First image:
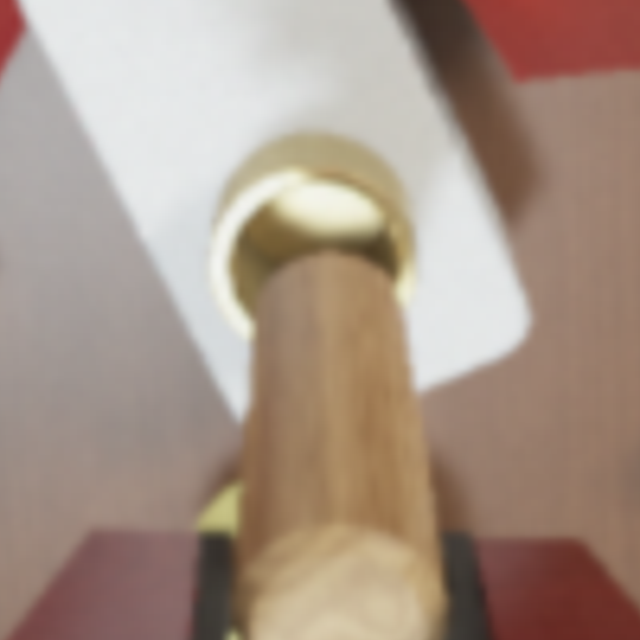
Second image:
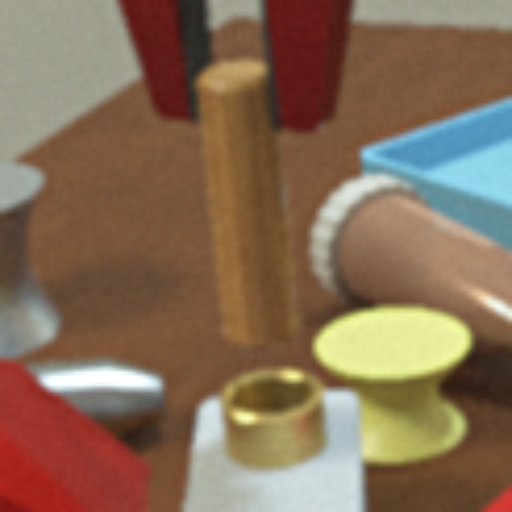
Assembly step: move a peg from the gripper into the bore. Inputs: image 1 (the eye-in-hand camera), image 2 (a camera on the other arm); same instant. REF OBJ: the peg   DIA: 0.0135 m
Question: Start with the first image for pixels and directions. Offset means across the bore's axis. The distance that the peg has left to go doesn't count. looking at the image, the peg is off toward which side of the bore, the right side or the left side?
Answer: the right side

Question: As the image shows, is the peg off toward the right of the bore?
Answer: Yes
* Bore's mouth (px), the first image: [314, 267]
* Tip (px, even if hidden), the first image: [329, 321]
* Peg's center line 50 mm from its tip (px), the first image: [338, 627]
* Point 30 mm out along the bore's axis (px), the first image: [317, 410]
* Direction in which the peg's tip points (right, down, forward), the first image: [-0.01, -0.32, 0.95]
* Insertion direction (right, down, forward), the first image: [-0.01, -0.33, 0.94]
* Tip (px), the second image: [261, 335]
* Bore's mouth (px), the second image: [271, 393]
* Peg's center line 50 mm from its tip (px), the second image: [236, 72]
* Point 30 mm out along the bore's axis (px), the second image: [257, 243]
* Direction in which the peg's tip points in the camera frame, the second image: [0.05, 0.88, 0.48]
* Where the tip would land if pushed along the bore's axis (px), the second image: [266, 391]
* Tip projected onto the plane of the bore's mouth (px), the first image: [327, 272]

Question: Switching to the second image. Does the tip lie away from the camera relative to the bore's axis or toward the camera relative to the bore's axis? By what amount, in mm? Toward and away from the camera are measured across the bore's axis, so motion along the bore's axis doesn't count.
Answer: Away, 1 mm
